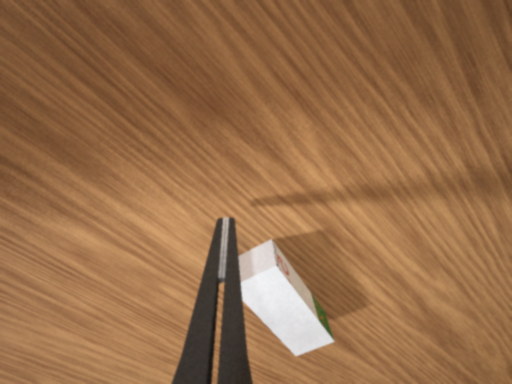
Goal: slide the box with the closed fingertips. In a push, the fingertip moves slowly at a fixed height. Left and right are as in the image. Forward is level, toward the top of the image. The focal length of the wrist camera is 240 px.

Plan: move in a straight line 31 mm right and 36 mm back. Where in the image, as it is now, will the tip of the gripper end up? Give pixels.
[283, 271]

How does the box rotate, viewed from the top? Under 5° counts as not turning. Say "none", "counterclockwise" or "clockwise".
clockwise
